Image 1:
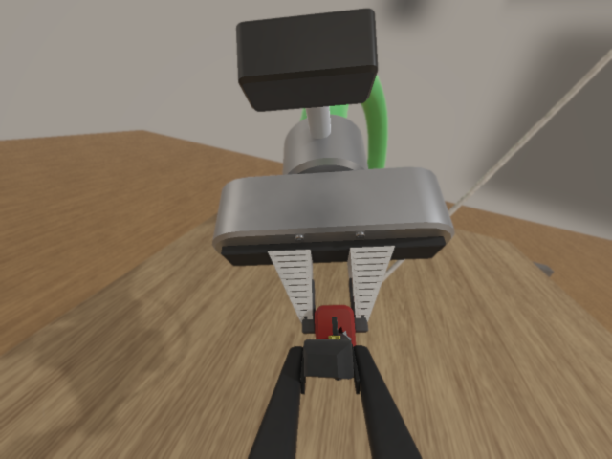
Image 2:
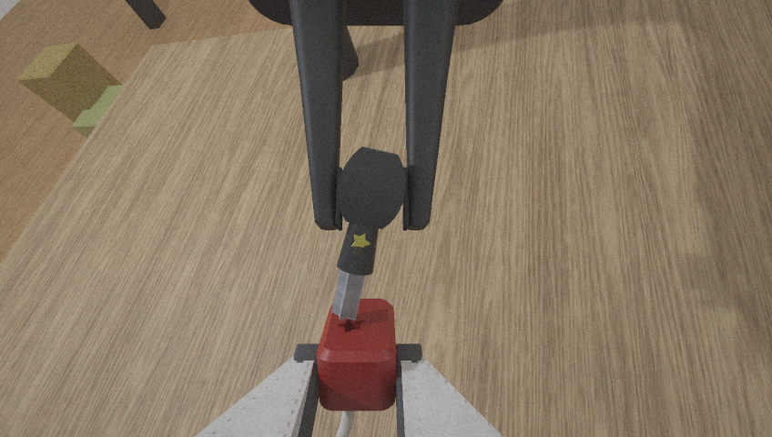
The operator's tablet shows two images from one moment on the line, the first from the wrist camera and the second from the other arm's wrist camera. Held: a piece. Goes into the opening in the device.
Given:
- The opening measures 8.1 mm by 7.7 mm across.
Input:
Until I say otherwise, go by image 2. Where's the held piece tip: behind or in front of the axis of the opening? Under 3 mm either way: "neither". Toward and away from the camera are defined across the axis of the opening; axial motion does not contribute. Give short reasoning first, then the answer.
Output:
Tip at (344, 314), opening at (351, 325)
Gap along the axis ≈ 2.4 mm
Pushed straight in, it lands at (345, 322)
Its miss has a component of 2.9 px away from the viewer
Scale that way ≈ 1.84 px/mm
Offset = 2.9 / 1.84 = 1.6 mm
=> neither
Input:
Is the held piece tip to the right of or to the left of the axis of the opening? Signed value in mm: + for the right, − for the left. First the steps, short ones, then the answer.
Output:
Tip at (344, 314), opening at (351, 325)
Gap along the axis ≈ 2.4 mm
Pushed straight in, it lands at (345, 322)
Its miss has a component of 6.3 px to the left
Scale that way ≈ 3.59 px/mm
Offset = 6.3 / 3.59 = 1.8 mm
=> -1.8
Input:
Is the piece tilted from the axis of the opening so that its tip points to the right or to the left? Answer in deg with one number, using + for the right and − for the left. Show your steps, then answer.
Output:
Tip at (344, 314)
30 mm back along its center line: (366, 212)
If it were straight, that would be at (341, 210)
The difference has a component of 24.8 px to the right
At about 3.84 px/mm, that's 24.8 / 3.84 = 6.5 mm
Its back end leans asin(6.5 / 30) = 13° that way, so its tip points to the left
=> -13
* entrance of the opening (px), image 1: (339, 334)
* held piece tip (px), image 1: (343, 338)
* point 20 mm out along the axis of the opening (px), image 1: (342, 341)
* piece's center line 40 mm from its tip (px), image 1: (326, 359)
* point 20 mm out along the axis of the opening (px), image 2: (349, 257)
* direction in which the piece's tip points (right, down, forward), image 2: [-0.21, 0.95, 0.22]
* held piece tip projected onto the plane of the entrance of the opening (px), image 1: (343, 337)
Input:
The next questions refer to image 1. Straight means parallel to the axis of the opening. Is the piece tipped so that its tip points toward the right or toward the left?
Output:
Its tip points toward the right.
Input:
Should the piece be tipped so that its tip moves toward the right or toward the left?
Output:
Its tip should move toward the left.
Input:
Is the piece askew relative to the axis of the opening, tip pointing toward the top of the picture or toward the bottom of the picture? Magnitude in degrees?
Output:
up, 2°
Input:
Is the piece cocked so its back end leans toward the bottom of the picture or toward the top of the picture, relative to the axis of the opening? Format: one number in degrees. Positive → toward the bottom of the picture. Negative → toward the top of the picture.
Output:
+2
